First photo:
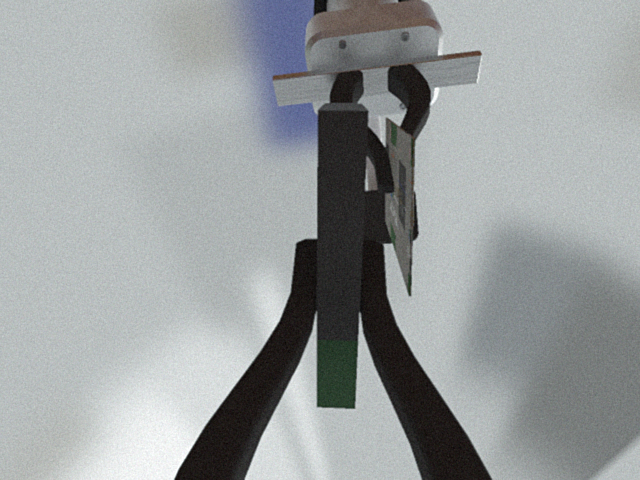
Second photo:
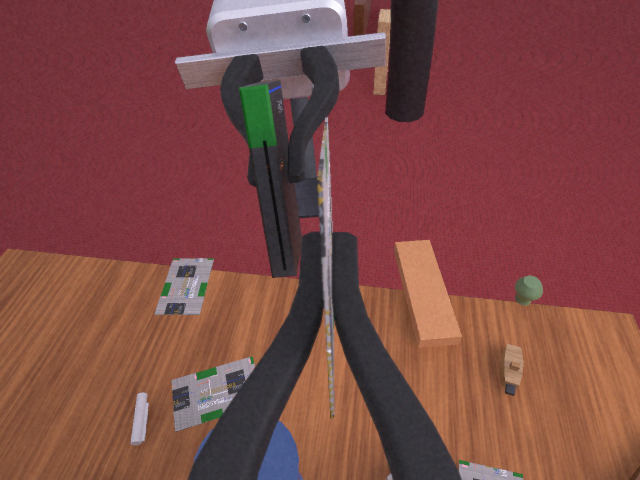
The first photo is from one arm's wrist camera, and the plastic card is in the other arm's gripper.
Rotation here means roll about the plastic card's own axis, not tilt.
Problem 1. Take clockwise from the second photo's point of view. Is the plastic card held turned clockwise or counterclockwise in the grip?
Counterclockwise
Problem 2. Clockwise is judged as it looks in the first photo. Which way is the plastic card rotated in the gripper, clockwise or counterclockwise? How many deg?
3° clockwise
